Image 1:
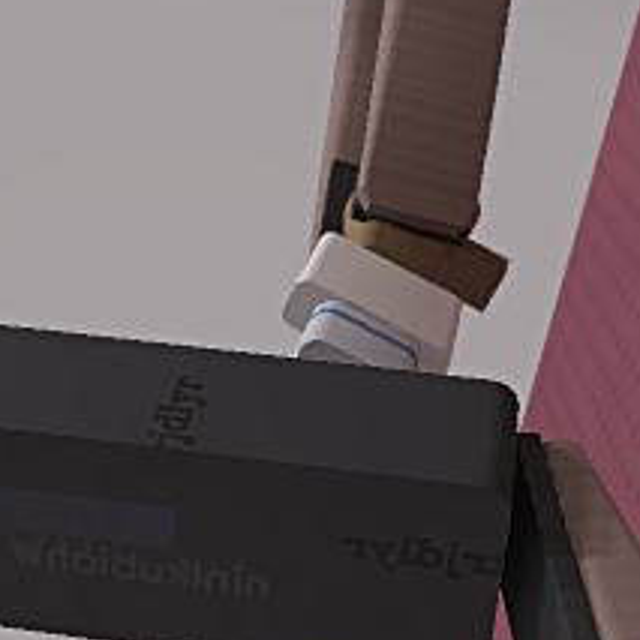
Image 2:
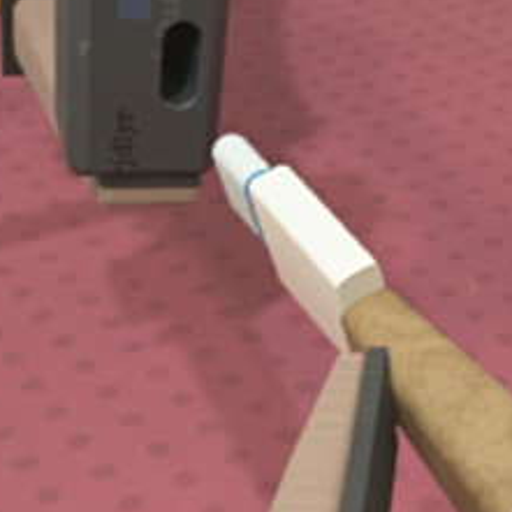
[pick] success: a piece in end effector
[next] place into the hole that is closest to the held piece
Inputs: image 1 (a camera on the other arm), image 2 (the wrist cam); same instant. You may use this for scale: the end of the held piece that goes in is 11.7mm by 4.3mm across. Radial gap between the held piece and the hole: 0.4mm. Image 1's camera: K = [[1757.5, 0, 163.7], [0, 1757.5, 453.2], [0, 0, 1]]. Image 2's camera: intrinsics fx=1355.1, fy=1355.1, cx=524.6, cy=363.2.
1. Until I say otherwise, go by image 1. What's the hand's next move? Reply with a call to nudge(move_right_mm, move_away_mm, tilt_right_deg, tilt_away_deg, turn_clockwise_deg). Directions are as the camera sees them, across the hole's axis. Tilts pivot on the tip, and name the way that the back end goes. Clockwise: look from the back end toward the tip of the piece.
nudge(-3.7, -2.5, -3, -15, 22)
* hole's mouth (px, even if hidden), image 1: (284, 479)
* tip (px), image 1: (351, 377)
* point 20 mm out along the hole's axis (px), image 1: (316, 351)
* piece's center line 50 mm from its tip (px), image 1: (400, 244)
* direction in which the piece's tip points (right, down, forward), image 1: [-0.21, 0.36, -0.91]
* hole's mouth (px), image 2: (181, 65)
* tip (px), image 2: (236, 171)
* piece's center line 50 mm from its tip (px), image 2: (460, 426)
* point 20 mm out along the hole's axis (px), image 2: (212, 144)
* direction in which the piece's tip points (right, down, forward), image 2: [-0.58, -0.60, 0.55]
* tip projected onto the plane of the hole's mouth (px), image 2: (202, 88)
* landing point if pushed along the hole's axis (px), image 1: (322, 512)
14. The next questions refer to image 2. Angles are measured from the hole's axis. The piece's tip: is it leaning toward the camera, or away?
toward
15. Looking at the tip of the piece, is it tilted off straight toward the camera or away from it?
Toward
